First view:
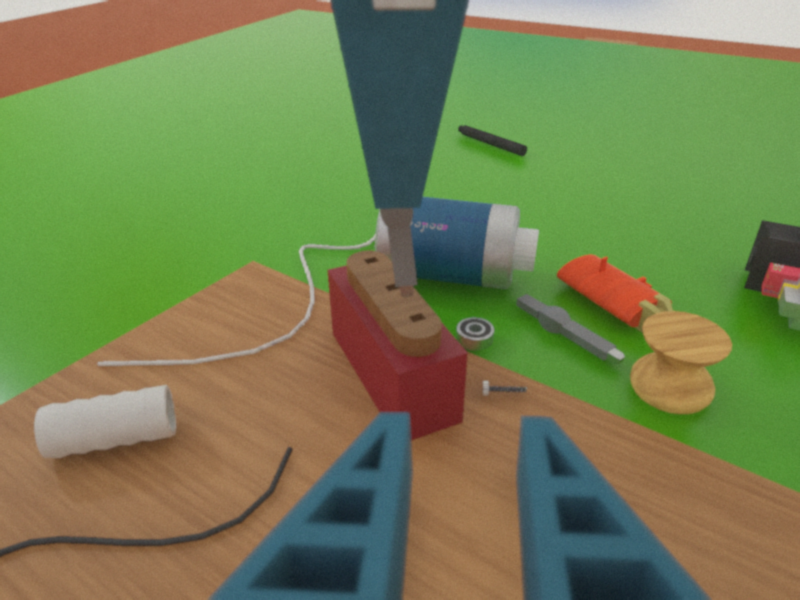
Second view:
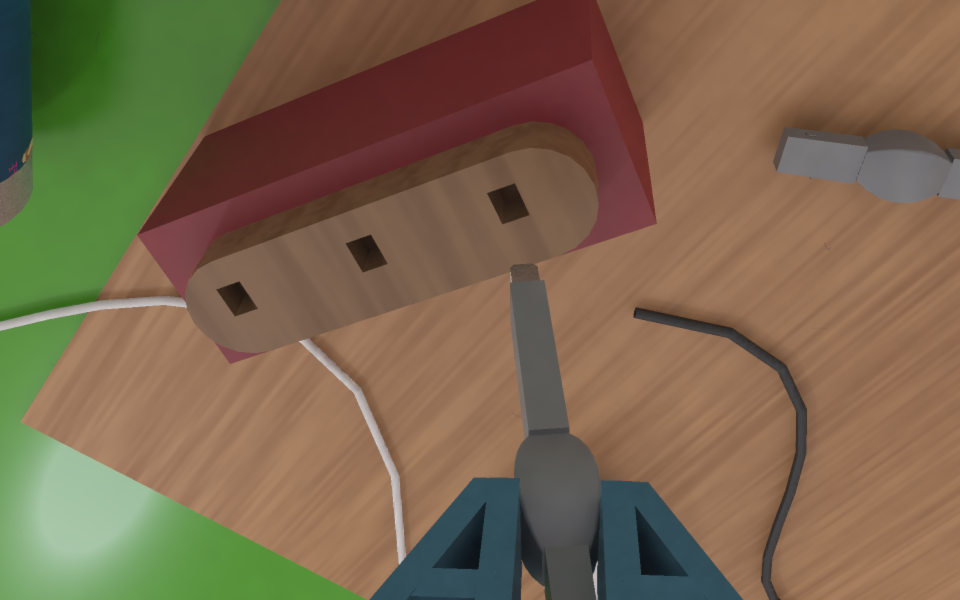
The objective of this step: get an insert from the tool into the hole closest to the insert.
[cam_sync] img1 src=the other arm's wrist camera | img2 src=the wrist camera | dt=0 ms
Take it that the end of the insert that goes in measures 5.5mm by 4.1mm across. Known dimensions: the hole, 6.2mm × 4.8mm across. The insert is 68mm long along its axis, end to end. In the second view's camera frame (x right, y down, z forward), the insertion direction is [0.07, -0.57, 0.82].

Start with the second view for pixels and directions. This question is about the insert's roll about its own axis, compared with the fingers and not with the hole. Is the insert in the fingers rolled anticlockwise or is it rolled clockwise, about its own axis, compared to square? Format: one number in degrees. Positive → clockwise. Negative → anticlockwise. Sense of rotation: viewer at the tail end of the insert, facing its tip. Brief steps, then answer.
Across its tip, its midline runs from (514, 273) to (531, 272)
Square in the fingers, that would run from (514, 273) to (531, 272)
So it's rolled about 0°
=> 0
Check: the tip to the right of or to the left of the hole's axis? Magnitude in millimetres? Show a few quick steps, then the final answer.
Tip at (522, 273), hole at (508, 204)
Gap along the axis ≈ 13.6 mm
Pushed straight in, it lands at (526, 227)
Its miss has a component of 19.6 px to the right
Scale that way ≈ 6.22 px/mm
Offset = 19.6 / 6.22 = 3.2 mm
=> right, 3.2 mm
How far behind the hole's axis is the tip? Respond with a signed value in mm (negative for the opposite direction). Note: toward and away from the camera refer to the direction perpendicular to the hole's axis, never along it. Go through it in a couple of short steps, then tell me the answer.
The second view: tip at (522, 273), hole at (508, 204)
The first view: tip at (407, 295), hole at (417, 317)
Let g be the gap along the axis, d the offset away from the second view's camera, and s the offset to the right in the second view
s ≈ 3.2 mm
In the second view it looks 10.1 mm out along the axis: 0.49 g + 0.87 d - 0.02 s = 10.1
In the first view it looks 9.1 mm out along the axis: 0.81 g + 0.01 d - 0.59 s = 9.1
Solving: g = 13.5 mm, d = 4.1 mm
=> 4.1
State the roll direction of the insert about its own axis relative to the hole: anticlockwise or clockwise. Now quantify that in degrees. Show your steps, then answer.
Across its tip, its midline runs from (514, 273) to (531, 272)
Matched to the hole, that would run from (514, 276) to (531, 270)
So it's rolled about 22° clockwise
=> clockwise, 22 degrees
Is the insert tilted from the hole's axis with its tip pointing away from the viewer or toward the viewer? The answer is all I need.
toward
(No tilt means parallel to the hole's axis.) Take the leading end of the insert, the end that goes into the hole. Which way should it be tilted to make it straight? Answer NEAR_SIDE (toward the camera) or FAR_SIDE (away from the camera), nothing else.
FAR_SIDE
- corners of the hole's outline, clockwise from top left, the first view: (408, 316), (421, 312), (426, 318), (413, 322)
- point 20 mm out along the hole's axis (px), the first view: (417, 277)
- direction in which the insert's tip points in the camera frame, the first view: [0.09, 0.74, 0.67]
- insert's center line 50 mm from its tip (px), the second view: (563, 551)
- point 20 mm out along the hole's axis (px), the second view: (501, 272)
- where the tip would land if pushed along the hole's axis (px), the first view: (407, 321)
